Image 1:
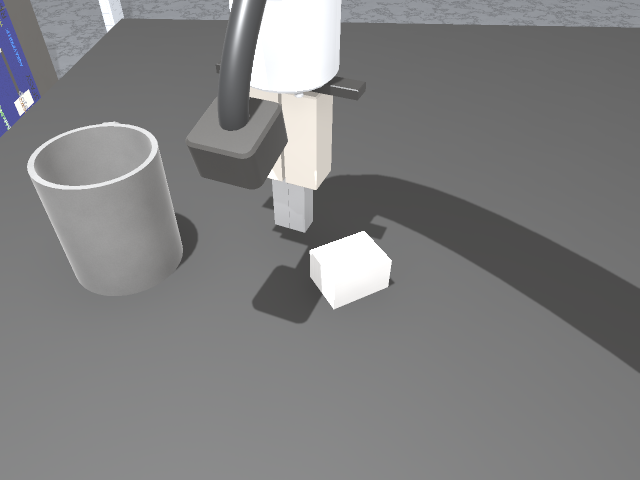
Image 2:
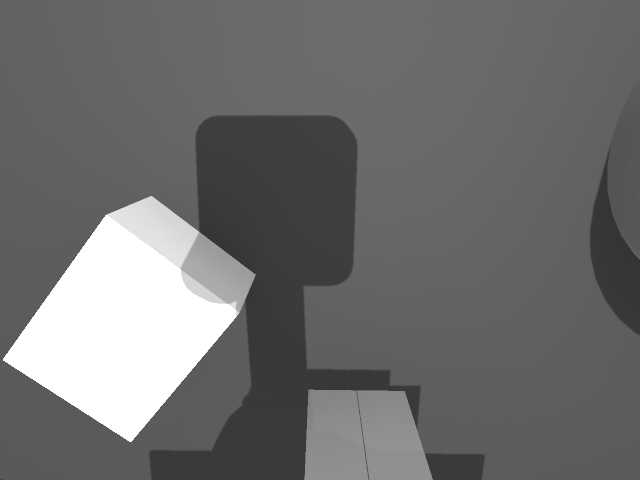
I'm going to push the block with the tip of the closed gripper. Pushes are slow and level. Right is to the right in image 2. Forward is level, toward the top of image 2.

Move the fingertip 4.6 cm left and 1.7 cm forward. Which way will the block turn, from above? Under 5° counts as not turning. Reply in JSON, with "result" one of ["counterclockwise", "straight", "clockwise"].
{"result": "clockwise"}

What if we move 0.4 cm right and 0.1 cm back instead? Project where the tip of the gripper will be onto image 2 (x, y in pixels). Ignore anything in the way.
[368, 415]

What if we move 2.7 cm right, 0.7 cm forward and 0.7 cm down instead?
[456, 373]

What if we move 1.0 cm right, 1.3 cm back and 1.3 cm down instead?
[383, 422]
